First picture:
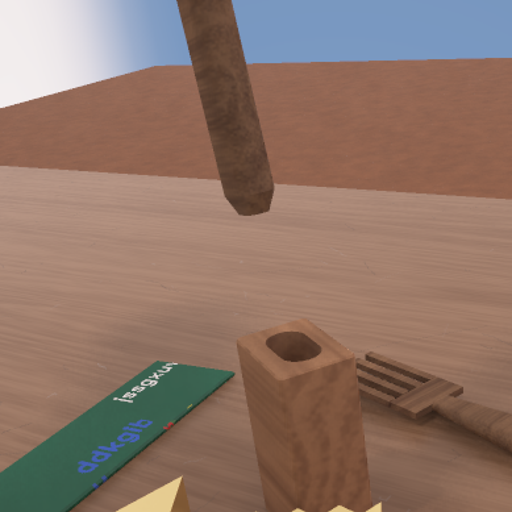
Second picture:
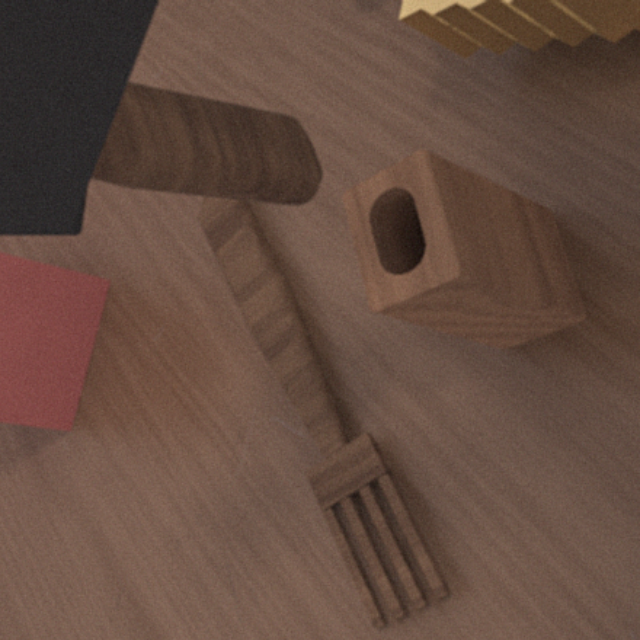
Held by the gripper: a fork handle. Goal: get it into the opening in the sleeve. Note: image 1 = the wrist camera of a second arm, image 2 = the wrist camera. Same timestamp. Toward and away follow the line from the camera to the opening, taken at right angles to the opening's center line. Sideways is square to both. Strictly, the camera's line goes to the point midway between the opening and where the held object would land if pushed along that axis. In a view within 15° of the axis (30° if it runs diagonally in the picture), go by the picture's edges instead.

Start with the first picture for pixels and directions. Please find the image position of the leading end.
(254, 212)
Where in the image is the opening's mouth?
(293, 346)
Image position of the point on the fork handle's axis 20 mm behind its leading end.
(229, 107)
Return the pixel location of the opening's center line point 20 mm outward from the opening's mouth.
(279, 256)
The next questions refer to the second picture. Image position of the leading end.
(305, 162)
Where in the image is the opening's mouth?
(396, 231)
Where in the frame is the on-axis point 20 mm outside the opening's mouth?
(326, 204)
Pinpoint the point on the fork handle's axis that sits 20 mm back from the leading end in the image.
(225, 150)
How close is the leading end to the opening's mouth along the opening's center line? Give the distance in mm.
31 mm
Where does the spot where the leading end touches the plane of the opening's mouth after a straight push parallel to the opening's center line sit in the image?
(417, 208)
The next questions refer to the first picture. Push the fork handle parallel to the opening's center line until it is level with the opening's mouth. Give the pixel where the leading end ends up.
(276, 355)
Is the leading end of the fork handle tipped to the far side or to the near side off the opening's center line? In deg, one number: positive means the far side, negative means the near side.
-10
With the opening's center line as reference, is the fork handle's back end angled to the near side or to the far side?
far side
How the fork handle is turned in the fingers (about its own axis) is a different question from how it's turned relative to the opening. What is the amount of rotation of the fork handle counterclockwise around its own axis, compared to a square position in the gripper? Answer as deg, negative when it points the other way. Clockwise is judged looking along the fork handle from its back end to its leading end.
0
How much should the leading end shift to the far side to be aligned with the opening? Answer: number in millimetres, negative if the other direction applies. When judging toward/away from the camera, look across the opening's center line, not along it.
4
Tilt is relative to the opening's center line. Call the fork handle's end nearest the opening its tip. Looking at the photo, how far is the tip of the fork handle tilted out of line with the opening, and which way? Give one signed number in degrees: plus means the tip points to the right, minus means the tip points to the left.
5°
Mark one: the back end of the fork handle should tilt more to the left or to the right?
right
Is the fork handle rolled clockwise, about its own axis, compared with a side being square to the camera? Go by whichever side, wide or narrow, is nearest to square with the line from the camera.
no
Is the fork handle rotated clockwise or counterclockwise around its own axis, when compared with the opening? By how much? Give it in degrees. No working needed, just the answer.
counterclockwise, 1°
